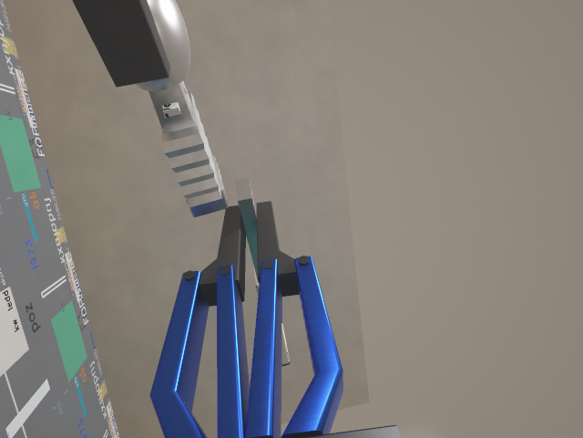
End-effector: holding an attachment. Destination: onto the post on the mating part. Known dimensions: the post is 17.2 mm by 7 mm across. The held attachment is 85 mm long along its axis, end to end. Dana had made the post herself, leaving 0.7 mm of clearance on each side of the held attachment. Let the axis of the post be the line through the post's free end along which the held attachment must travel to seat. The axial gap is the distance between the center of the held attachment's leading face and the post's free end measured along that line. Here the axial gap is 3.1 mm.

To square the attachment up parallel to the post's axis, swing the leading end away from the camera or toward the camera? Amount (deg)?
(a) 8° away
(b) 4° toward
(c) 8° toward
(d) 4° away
b
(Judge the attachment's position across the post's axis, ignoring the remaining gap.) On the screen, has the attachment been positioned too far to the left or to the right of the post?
It has been positioned too far to the left.
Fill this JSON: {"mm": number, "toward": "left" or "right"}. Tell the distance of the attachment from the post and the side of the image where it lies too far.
{"mm": 17.0, "toward": "left"}
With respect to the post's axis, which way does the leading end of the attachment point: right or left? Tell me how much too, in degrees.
right, 2°
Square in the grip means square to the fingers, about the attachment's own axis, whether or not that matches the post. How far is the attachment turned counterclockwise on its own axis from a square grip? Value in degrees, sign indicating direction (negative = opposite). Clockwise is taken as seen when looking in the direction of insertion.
6
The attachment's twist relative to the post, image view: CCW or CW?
CCW
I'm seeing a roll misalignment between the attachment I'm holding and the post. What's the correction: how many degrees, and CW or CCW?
6° CW
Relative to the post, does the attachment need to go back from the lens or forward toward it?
Back from the lens, 1.8 mm.
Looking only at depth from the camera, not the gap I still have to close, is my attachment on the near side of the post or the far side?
It's on the near side.
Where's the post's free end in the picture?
(243, 188)
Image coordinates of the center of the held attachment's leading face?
(207, 194)
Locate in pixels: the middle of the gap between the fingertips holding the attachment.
(150, 50)
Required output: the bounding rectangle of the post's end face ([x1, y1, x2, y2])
[235, 177, 252, 200]
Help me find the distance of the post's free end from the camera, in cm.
17.4 cm
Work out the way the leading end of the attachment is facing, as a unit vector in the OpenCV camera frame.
[0.11, 0.68, 0.72]
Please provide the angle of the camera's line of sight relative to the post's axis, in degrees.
54°
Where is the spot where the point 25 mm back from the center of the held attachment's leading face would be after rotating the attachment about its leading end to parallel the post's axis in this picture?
(192, 148)
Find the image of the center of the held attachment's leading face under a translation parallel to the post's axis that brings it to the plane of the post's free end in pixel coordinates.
(209, 199)
